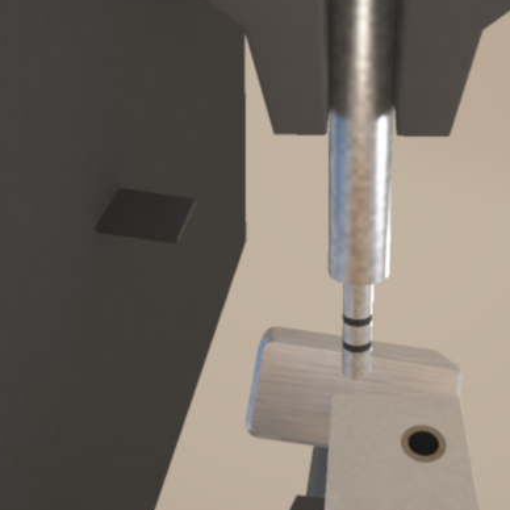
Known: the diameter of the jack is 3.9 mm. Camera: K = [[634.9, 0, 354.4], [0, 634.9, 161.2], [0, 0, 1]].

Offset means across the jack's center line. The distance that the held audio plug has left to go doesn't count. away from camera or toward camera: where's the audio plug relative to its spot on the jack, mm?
away from camera, 2.1 mm
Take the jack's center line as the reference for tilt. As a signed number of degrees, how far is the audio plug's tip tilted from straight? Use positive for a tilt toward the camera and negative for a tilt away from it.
+9°
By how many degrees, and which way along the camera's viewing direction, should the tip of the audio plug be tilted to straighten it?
9° away from the camera
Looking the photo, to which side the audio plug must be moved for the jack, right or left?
Right
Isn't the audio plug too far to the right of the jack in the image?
No
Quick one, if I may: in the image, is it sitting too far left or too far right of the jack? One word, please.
left
